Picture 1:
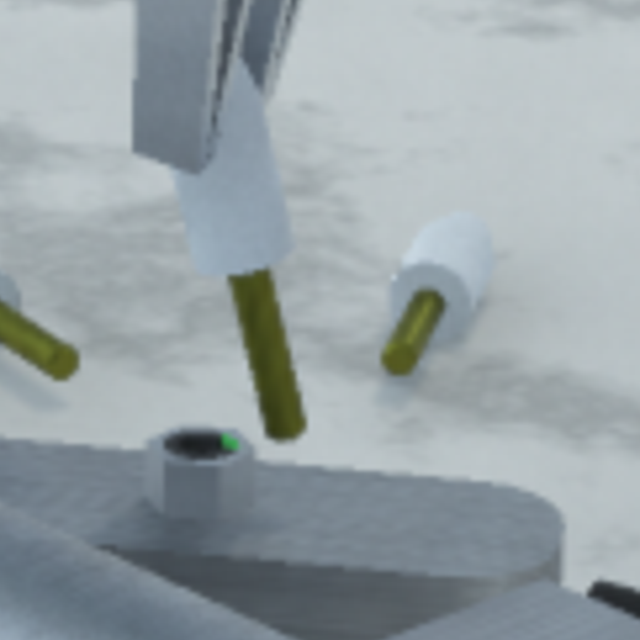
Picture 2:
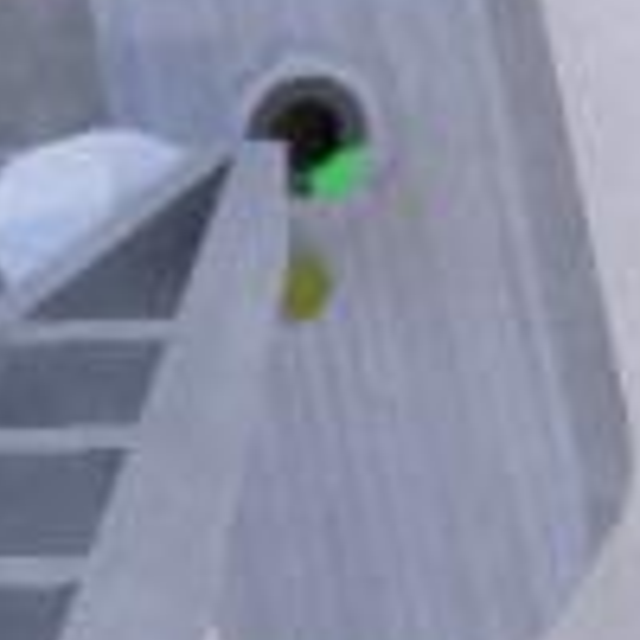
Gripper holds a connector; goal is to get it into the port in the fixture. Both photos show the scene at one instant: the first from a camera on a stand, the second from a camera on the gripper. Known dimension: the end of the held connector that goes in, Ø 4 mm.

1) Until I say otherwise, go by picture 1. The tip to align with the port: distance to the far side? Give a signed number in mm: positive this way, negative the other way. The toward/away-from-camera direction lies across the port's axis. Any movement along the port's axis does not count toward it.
3
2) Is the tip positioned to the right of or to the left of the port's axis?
right
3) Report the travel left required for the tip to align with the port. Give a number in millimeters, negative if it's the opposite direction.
8
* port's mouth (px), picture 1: (201, 445)
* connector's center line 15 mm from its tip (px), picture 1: (252, 286)
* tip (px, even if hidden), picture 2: (300, 289)
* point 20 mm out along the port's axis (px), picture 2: (218, 174)
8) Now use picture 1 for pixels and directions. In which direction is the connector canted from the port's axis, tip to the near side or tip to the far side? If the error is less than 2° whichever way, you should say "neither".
neither
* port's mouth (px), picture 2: (306, 136)
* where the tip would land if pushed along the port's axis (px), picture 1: (287, 459)
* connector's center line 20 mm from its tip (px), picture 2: (184, 254)
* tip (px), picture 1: (288, 436)
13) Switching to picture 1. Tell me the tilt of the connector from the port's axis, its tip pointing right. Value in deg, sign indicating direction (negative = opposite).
14
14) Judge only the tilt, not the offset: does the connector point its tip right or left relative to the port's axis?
right
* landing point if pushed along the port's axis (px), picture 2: (309, 283)
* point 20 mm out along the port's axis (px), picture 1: (206, 241)
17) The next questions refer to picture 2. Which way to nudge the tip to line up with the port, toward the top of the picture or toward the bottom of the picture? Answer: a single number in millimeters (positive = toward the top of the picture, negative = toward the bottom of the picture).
8
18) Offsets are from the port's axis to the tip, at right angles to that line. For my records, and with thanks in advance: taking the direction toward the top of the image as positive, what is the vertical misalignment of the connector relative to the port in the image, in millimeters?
-8 mm
